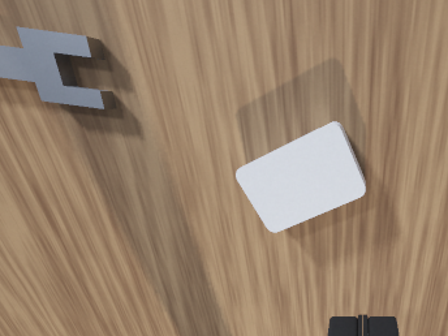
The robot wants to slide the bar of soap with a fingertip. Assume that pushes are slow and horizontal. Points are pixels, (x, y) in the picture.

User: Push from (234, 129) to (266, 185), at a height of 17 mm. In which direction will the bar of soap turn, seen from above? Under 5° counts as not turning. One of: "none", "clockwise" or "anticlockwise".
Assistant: anticlockwise

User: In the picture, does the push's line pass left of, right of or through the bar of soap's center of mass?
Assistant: Left of it

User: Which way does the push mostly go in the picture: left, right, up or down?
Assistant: down
